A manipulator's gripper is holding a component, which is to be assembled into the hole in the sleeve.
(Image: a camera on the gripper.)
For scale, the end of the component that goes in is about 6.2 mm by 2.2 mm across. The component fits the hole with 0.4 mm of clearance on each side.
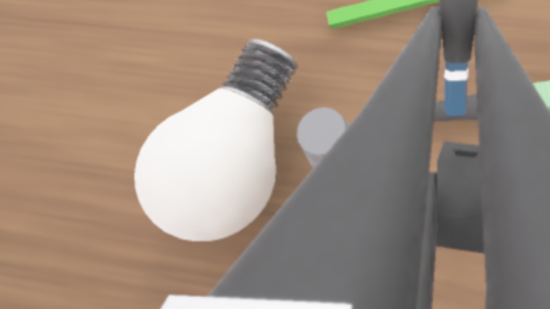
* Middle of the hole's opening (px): (465, 153)
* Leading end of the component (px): (456, 113)
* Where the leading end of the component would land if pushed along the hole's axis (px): (455, 147)
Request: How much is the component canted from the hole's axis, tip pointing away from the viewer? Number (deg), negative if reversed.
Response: 0.0
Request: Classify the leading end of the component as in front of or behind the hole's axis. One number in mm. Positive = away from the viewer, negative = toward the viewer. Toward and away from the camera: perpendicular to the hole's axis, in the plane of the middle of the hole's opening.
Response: +2.7
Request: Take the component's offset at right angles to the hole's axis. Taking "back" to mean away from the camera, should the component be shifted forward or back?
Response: forward
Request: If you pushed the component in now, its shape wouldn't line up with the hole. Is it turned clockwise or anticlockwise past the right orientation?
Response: It's turned anticlockwise past it.
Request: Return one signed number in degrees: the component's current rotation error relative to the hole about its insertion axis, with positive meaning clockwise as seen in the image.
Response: -19.9
